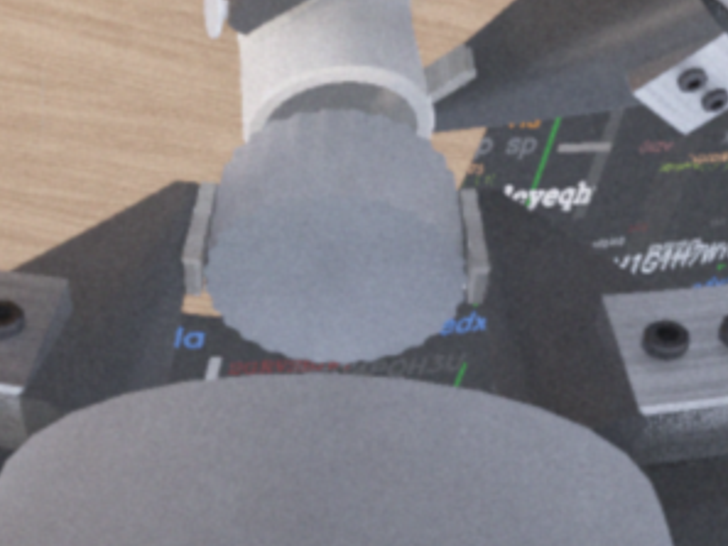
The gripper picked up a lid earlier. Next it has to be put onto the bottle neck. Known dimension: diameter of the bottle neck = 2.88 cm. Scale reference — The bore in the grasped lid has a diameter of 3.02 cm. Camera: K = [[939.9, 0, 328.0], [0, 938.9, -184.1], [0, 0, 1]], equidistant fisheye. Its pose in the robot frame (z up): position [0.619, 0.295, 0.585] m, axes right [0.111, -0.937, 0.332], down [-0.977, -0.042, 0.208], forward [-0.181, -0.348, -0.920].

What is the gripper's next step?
Swing the lid's rear end 6 degrees to the right and 11 degrees further from the camera, pivoting on its leading end. Move the lid 1.7 mm to the right and 2.3 mm nearer to the camera. Then guide it straight on.

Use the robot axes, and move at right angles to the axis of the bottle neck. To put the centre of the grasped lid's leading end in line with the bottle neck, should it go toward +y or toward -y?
-y

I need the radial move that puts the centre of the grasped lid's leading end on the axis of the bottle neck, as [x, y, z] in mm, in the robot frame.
[2.5, -0.9, 1.1]

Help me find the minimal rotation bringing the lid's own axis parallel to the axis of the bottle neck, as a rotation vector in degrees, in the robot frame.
[8, -8, 5]

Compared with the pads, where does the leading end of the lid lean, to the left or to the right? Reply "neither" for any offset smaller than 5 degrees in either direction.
neither

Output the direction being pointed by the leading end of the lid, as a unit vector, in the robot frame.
[0.17, -0.34, -0.93]

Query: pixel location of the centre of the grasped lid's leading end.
(337, 200)

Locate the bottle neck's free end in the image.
(340, 134)

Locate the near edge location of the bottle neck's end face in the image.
(332, 72)

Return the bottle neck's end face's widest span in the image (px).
183 px

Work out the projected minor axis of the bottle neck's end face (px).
116 px

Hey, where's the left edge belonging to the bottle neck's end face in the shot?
(249, 145)

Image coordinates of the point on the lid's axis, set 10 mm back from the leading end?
(336, 249)

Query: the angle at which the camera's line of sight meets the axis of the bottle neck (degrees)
50 degrees

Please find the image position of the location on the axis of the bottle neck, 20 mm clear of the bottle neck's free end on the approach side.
(355, 242)

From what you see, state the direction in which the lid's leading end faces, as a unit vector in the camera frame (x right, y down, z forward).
[0.03, -0.34, 0.94]

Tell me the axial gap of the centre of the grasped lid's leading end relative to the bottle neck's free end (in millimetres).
10.7 mm

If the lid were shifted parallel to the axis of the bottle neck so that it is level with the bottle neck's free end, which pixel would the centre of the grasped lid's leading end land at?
(330, 145)
